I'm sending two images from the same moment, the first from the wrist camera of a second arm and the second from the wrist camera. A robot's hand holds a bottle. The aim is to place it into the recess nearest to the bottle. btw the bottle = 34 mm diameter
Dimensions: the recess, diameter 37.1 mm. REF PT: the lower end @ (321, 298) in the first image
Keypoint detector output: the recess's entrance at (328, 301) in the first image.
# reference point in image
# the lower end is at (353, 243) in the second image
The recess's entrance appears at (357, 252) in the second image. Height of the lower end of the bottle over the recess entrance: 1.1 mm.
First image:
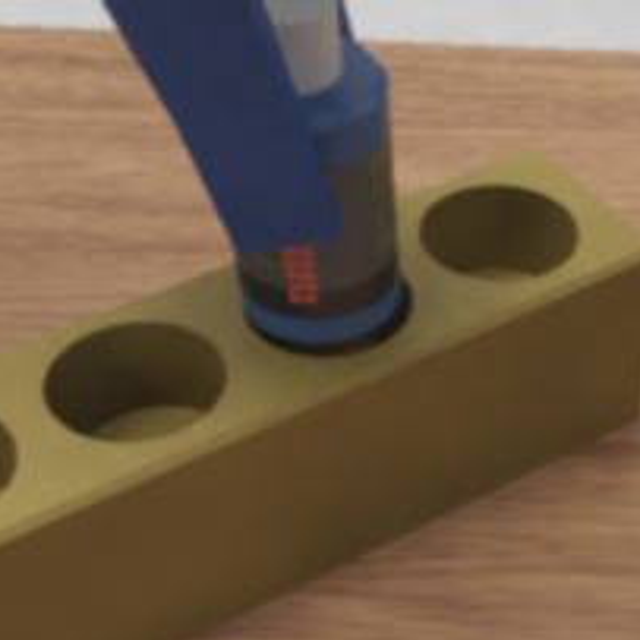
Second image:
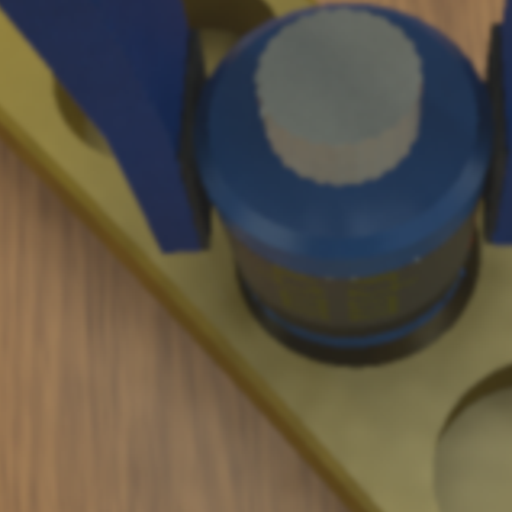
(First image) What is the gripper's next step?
Move the bottle 0.0013 m to the right. Then push it straight in.
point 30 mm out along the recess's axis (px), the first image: (313, 171)
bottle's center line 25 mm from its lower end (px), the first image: (309, 191)
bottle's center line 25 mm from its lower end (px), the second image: (348, 188)
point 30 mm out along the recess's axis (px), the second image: (352, 186)
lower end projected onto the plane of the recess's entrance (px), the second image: (353, 245)
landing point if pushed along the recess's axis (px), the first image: (322, 302)

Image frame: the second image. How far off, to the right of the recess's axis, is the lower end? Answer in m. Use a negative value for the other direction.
-0.0005

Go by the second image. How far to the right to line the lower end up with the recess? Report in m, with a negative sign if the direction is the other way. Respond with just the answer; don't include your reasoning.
0.0005
